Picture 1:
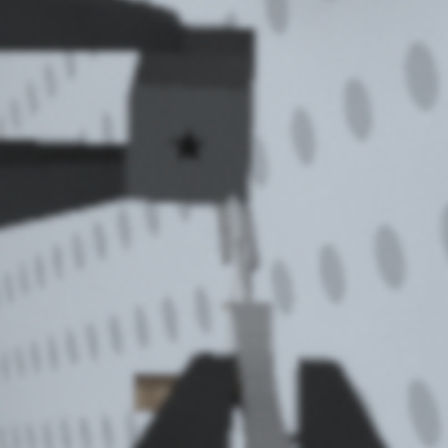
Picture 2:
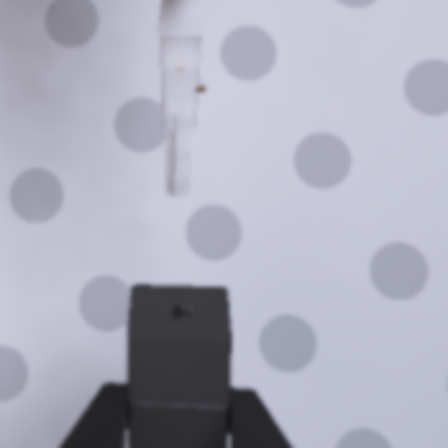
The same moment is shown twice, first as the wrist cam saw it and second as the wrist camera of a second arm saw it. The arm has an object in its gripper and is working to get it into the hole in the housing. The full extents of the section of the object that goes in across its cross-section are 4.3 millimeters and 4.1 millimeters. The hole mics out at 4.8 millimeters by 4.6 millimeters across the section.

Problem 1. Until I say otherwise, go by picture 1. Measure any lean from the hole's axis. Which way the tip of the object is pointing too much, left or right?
It points too much to the left.
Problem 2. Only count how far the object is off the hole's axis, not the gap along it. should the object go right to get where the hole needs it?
no
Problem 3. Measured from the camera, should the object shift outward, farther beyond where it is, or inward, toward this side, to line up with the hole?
Outward
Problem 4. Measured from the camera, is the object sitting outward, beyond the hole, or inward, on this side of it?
Inward
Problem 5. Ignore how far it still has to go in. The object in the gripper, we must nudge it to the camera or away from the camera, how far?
Away from the camera, 0.8 mm.
